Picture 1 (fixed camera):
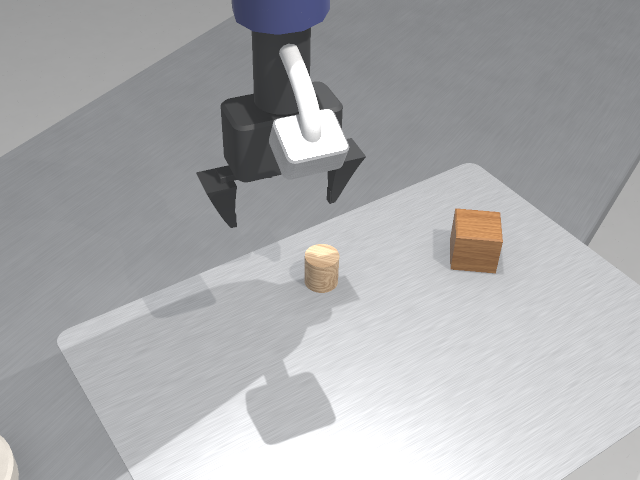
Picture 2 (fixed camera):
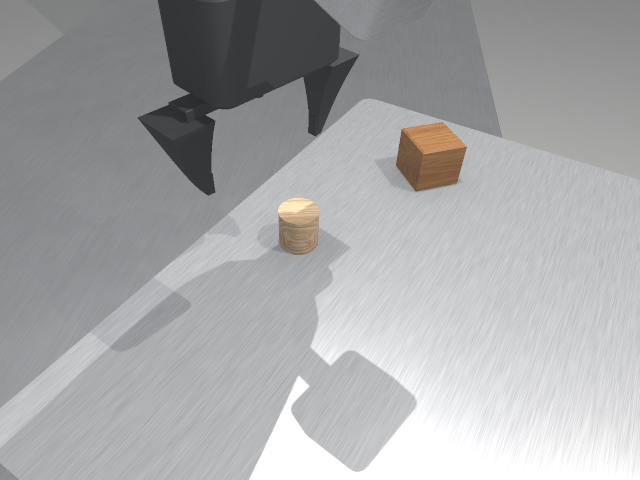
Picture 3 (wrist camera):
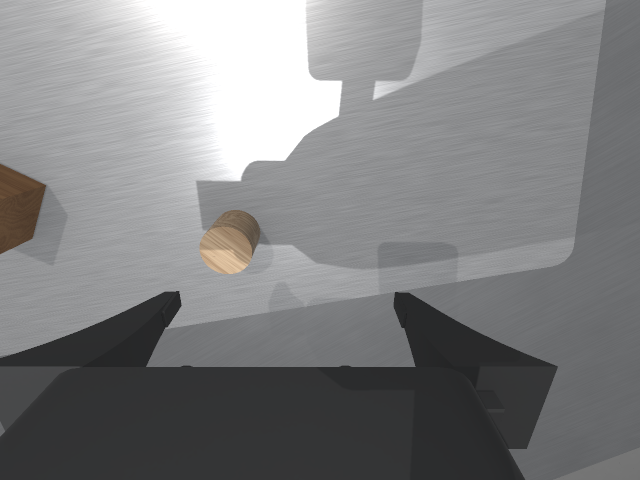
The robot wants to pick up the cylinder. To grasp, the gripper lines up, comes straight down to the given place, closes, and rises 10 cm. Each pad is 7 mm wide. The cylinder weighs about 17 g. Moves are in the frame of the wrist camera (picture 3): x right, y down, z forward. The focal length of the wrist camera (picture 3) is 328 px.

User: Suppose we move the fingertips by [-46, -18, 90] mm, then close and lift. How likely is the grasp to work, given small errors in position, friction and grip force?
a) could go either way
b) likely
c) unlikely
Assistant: b

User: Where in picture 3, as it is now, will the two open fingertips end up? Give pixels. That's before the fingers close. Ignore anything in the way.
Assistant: [168, 247] and [295, 248]

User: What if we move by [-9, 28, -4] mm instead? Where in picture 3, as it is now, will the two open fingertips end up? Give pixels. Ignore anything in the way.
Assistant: [152, 372] and [372, 372]

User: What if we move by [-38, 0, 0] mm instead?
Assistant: [84, 298] and [299, 298]
